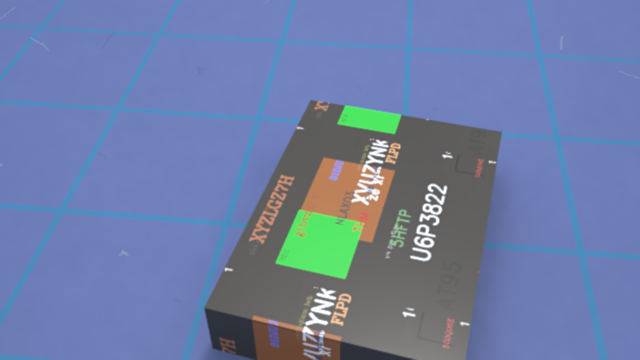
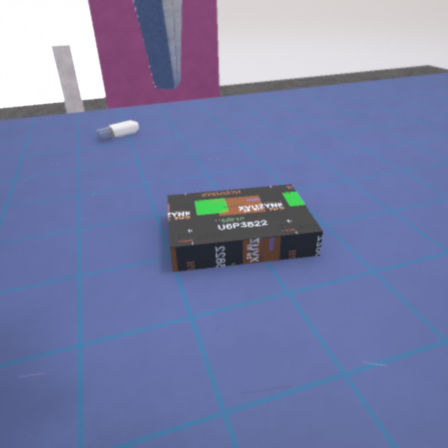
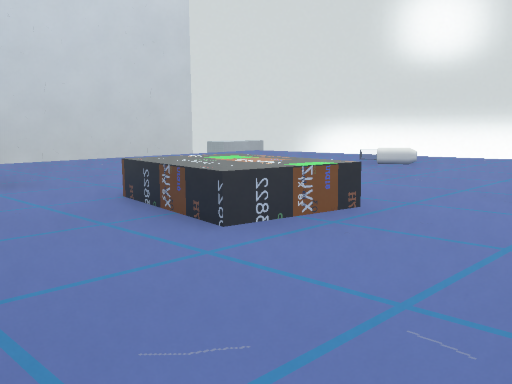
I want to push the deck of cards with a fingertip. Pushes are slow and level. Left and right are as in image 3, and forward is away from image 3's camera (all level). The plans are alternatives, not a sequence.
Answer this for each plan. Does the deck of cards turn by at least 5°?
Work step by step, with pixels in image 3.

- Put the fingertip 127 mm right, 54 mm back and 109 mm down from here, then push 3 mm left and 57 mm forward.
Center of mass: [231, 180]
Path: [323, 207] to [295, 183]
Looking along the push, its line passes 25 mm right of the center of mass.
Pushing on the right turns it counterclockwise.
Answer: Yes

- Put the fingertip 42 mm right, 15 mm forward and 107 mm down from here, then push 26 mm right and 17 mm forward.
Center of mass: [231, 180]
Path: [94, 179] to [165, 174]
Looking along the push, its line passes 23 mm left of the center of mass.
Pushing on the left turns it clockwise.
Answer: Yes

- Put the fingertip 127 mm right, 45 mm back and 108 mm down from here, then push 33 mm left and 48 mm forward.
Center of mass: [231, 180]
Path: [317, 198] to [218, 181]
Looking along the push, its line passes 15 mm left of the center of mass.
Pushing on the left turns it clockwise.
Answer: Yes

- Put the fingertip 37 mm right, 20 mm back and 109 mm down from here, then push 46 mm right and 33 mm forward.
Center of mass: [231, 180]
Path: [46, 194] to [192, 182]
The line of the push goes through the center of mass.
That leaves almost no lever to turn it.
Answer: No

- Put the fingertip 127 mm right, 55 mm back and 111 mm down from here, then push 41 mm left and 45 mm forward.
Center of mass: [231, 180]
Path: [322, 214] to [195, 193]
Looking along the push, its line passes 31 mm left of the center of mass.
Pushing on the left turns it clockwise.
Answer: Yes
